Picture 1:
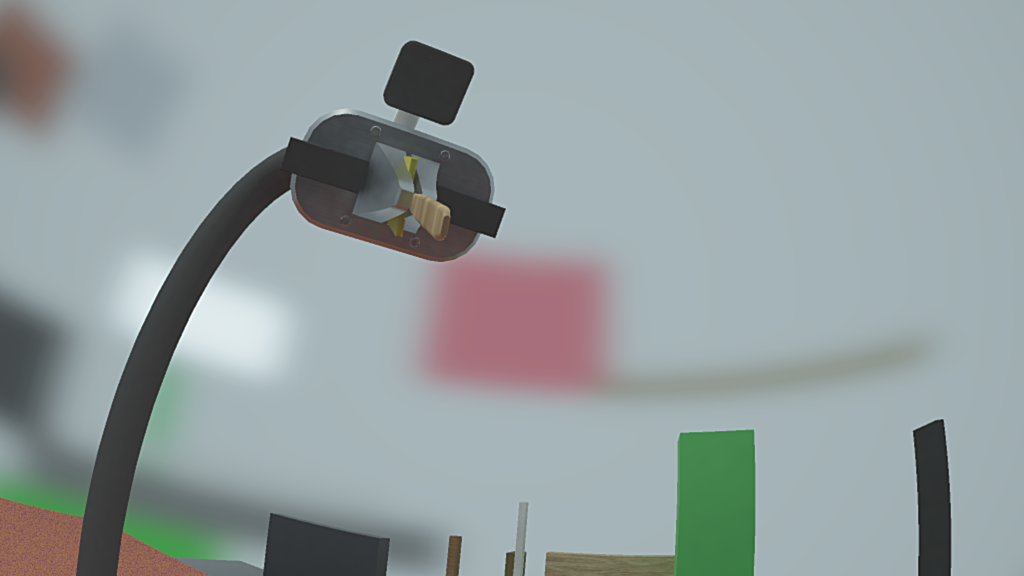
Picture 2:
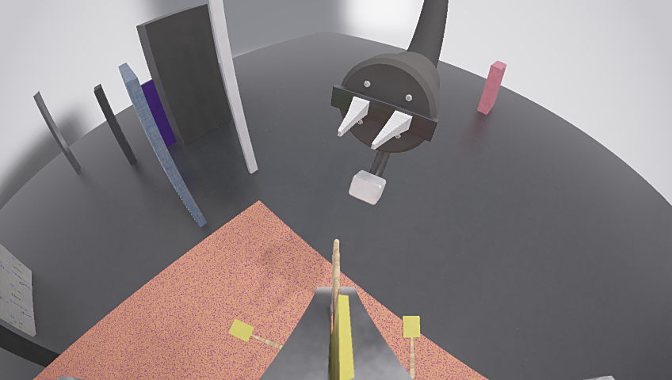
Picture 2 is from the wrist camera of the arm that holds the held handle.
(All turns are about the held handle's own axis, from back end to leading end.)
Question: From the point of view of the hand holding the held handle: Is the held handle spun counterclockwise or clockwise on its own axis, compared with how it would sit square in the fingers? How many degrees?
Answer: Clockwise, 8°

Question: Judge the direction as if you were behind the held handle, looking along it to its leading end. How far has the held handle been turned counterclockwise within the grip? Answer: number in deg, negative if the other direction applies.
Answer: -8
